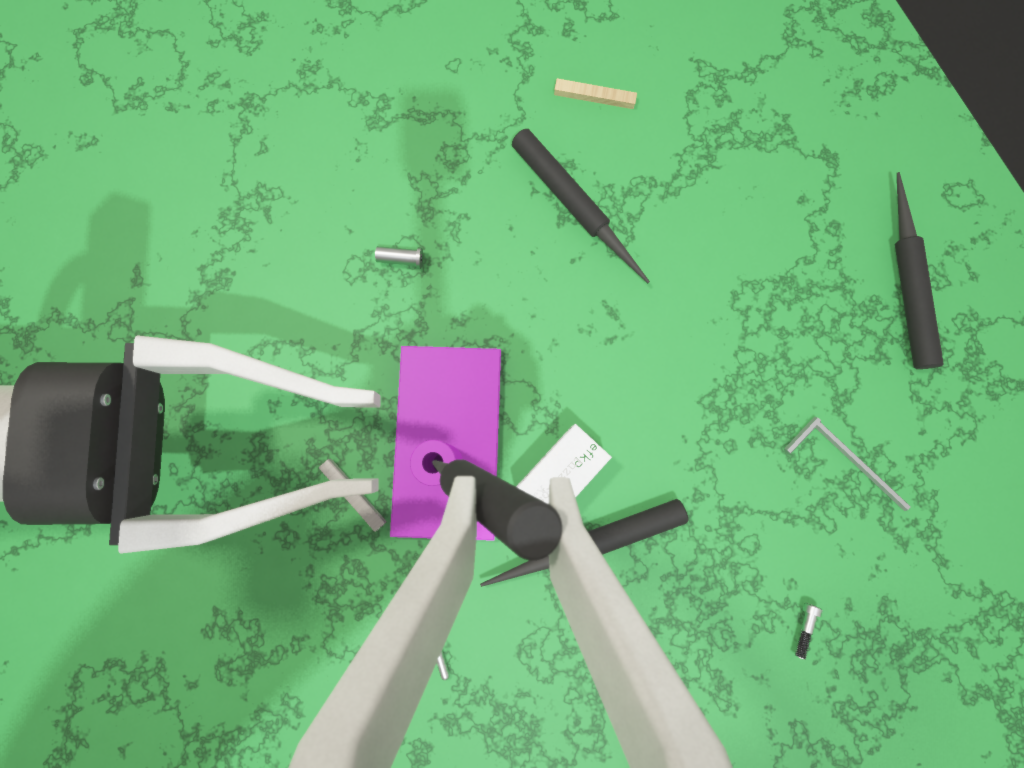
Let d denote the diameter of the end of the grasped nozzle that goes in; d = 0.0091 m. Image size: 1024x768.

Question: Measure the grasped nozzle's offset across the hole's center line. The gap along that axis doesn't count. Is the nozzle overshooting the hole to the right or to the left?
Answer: right

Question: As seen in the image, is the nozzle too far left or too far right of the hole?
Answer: Too far right

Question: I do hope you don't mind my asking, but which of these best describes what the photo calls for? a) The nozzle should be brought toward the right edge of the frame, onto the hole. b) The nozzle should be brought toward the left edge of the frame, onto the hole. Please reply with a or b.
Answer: b

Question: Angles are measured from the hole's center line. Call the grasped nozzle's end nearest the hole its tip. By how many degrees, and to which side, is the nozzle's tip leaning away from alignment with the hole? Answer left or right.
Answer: 19 degrees, left

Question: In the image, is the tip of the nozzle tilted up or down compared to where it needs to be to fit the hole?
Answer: up

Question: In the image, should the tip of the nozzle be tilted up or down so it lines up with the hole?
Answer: down
